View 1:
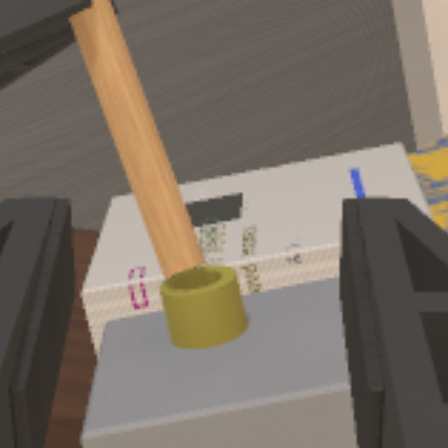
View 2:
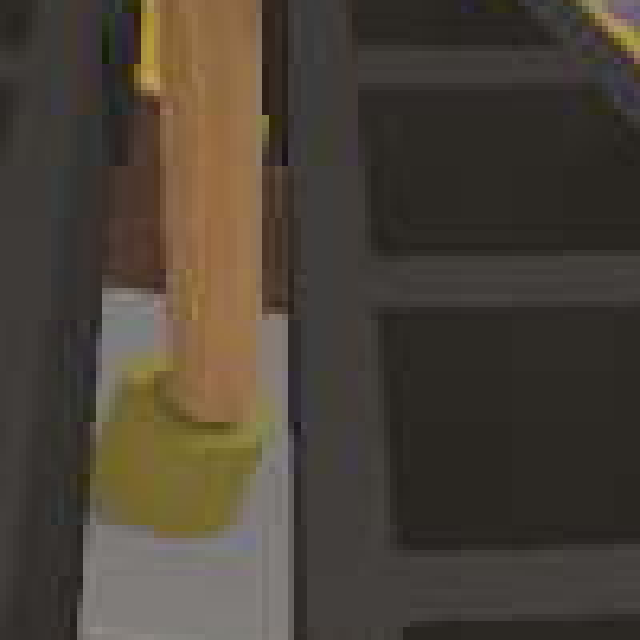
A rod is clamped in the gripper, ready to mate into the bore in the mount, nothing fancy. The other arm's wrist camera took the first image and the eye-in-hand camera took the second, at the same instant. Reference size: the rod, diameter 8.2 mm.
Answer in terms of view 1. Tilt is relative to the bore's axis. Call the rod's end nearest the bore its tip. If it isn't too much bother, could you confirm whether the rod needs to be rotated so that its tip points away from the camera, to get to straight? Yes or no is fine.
Yes

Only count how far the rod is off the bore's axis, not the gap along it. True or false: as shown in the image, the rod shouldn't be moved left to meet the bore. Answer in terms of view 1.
True

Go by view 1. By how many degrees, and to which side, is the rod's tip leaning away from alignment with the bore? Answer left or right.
7 degrees, right
